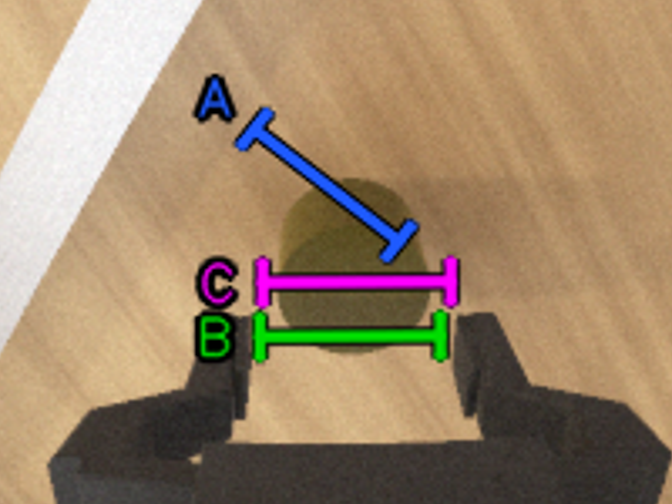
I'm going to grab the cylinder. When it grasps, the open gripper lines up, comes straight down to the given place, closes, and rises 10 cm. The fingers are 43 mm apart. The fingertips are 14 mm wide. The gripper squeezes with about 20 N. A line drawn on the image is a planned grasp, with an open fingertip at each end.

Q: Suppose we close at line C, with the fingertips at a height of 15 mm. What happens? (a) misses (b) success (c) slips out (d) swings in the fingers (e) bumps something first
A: b
